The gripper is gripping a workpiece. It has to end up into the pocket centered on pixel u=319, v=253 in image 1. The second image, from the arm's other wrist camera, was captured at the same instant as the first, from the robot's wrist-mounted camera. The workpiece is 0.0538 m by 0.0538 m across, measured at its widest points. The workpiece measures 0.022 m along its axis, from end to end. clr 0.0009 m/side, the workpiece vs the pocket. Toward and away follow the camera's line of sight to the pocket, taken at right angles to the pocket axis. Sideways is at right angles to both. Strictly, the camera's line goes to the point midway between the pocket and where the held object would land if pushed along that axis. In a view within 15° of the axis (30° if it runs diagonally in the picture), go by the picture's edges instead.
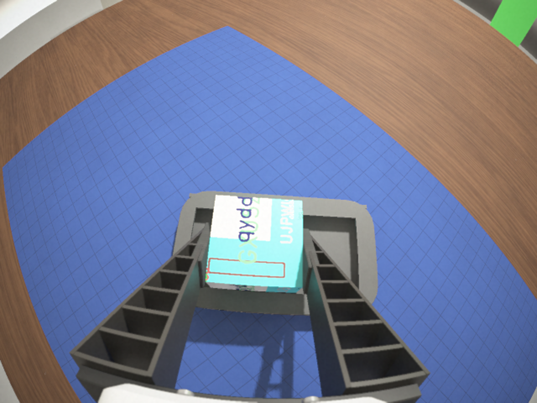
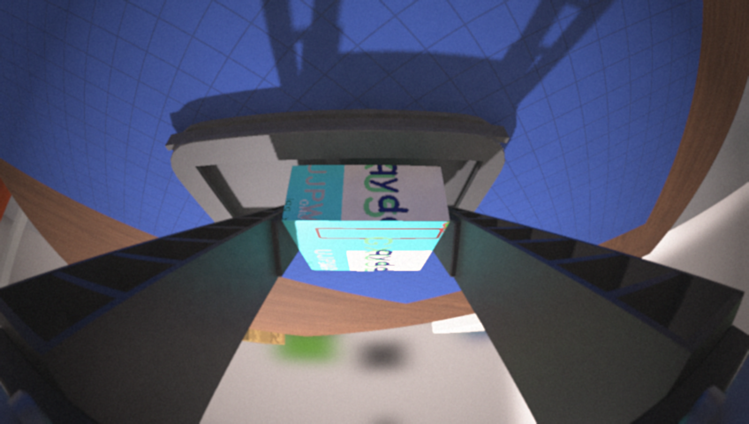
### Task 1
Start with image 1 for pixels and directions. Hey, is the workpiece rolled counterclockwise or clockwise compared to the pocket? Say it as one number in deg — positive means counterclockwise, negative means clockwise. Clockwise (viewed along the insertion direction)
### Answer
+1
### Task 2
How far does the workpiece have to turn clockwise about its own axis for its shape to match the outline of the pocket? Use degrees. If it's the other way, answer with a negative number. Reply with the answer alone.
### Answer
+1
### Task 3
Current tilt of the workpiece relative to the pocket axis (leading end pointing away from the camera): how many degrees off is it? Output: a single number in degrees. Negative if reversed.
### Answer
-2
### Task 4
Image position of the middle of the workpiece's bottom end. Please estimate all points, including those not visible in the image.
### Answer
(255, 250)
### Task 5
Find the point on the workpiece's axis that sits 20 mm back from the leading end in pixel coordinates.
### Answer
(256, 240)
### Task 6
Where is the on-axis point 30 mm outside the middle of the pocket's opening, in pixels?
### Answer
(330, 240)
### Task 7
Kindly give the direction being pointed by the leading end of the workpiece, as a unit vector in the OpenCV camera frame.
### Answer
[-0.07, 0.45, 0.89]
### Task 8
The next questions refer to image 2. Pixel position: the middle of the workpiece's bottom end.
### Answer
(366, 203)
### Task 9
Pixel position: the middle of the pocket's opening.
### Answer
(272, 201)
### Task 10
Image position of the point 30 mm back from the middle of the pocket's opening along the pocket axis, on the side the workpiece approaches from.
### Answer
(263, 263)
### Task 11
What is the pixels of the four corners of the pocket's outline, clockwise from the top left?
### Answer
(194, 166), (325, 158), (337, 228), (241, 228)
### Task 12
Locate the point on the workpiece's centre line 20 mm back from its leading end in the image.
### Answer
(365, 246)
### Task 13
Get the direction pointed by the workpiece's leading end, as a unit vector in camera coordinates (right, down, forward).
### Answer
[-0.01, -0.88, 0.48]
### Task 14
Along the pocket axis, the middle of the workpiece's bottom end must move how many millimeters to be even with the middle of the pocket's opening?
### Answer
2.6 mm
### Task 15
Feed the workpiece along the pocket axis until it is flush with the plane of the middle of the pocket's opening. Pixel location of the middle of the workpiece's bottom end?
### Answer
(366, 198)
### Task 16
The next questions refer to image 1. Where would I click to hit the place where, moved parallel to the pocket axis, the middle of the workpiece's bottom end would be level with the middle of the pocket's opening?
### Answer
(255, 251)
